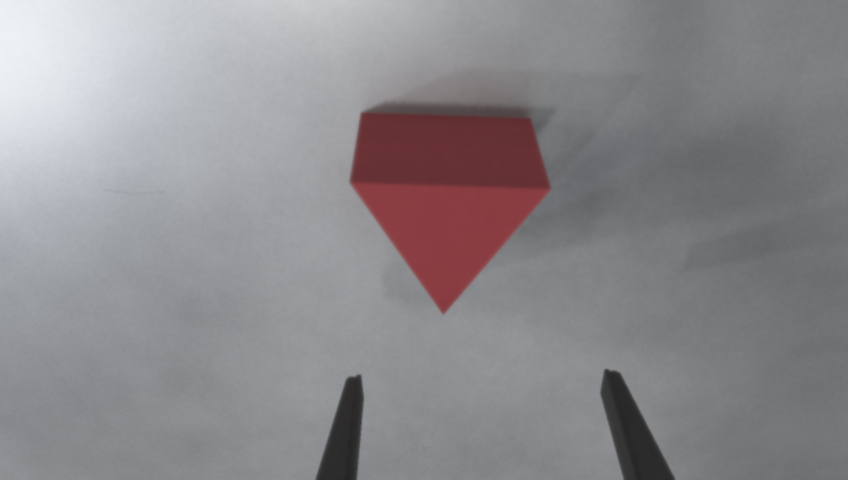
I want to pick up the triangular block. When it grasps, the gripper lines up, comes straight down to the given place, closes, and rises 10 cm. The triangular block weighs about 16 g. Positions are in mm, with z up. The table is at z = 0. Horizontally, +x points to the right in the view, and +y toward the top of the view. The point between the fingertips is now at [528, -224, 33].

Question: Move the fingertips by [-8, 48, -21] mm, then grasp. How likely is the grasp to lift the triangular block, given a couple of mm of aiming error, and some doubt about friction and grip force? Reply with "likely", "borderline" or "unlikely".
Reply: likely

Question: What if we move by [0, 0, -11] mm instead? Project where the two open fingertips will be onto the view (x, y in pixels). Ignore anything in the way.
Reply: [366, 349] and [591, 344]

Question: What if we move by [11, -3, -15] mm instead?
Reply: [413, 349] and [632, 344]

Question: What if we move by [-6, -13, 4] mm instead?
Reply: [337, 438] and [570, 433]

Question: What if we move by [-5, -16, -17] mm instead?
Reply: [349, 378] and [558, 373]

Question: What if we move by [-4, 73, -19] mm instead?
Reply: [330, 40] and [621, 32]

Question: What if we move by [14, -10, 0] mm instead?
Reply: [425, 414] and [656, 409]
